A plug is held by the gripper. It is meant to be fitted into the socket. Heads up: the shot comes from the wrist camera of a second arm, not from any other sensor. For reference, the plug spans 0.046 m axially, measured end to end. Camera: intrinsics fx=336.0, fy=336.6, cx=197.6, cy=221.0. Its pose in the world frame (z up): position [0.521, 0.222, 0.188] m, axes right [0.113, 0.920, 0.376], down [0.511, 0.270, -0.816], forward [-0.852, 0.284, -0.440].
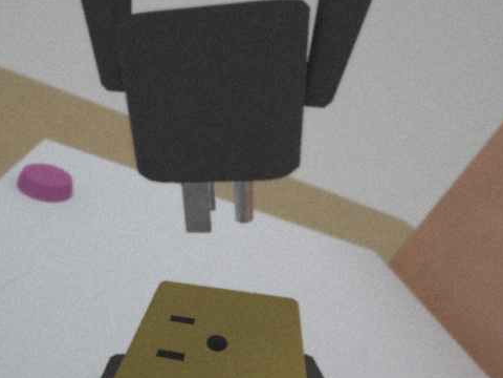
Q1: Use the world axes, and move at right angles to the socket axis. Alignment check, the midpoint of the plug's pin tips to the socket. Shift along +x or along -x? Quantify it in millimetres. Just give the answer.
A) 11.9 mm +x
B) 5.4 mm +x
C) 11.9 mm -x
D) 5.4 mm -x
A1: A
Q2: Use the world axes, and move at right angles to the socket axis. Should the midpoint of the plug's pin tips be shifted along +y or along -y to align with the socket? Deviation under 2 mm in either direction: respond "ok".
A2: -y
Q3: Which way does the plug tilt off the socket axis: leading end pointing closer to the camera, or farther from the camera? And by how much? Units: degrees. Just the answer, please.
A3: Closer, 1°
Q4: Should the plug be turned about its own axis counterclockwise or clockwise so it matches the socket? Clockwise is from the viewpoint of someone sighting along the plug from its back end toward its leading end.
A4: Clockwise
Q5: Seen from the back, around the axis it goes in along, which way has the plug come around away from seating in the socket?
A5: Counterclockwise
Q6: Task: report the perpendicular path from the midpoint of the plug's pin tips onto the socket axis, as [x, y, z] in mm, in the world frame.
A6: [11.9, -7.4, -2.0]
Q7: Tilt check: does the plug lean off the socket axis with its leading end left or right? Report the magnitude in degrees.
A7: Right, 5°
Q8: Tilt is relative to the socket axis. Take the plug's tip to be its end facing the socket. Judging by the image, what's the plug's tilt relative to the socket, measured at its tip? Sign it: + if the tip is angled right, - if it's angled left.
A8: 5°
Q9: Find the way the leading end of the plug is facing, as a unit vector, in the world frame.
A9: [0.09, 0.43, -0.90]
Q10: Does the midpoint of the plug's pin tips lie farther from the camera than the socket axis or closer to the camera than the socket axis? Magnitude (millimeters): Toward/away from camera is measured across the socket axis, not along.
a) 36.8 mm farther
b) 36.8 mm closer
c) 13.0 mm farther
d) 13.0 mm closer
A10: c
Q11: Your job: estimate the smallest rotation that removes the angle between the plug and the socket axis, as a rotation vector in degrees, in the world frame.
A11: [-5, 2, 0]
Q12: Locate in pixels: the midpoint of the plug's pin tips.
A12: [221, 220]
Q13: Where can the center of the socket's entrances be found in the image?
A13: [195, 339]
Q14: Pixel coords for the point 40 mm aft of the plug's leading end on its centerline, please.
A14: [213, 49]
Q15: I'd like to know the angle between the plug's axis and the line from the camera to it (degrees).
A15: 64°
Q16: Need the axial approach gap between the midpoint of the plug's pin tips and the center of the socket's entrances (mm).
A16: 29.4 mm
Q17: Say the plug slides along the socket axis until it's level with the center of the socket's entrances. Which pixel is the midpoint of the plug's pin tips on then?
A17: [216, 307]
